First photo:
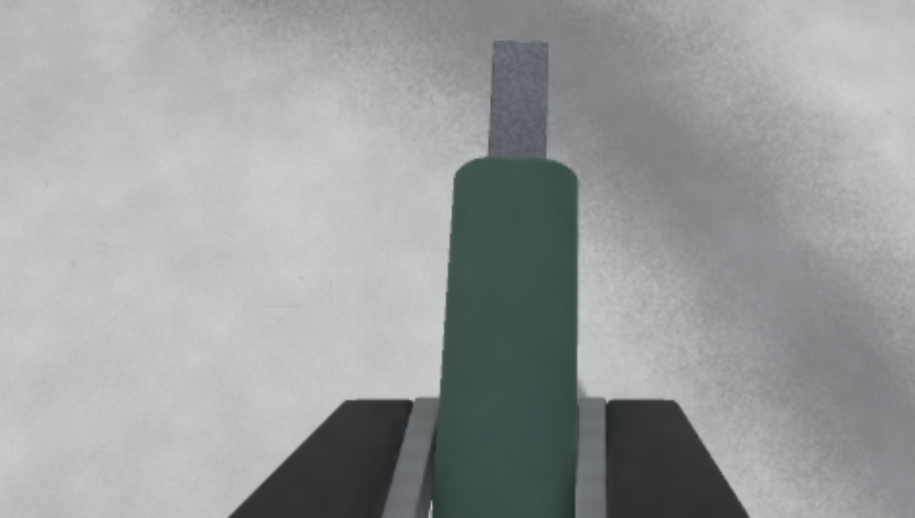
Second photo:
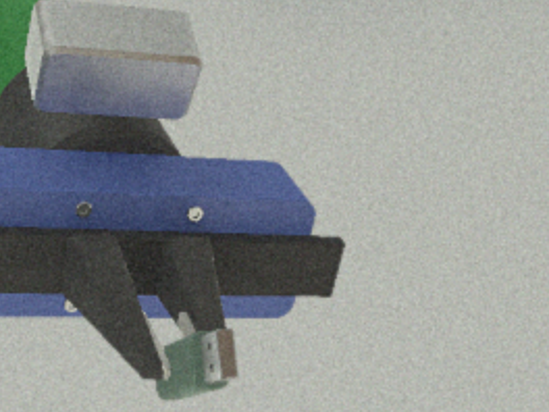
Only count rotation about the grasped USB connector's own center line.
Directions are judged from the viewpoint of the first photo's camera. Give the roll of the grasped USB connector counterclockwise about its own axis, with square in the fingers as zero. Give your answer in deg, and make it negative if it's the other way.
-4
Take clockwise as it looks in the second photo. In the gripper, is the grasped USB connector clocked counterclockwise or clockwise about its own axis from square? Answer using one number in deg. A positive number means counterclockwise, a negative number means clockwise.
+4
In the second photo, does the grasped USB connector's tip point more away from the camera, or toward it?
Toward
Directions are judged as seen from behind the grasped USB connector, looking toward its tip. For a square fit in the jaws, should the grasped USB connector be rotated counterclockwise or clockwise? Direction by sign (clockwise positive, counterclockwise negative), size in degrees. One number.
-4
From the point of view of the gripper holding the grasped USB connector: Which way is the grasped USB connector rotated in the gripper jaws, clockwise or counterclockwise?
Clockwise
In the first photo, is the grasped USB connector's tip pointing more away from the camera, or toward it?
Away
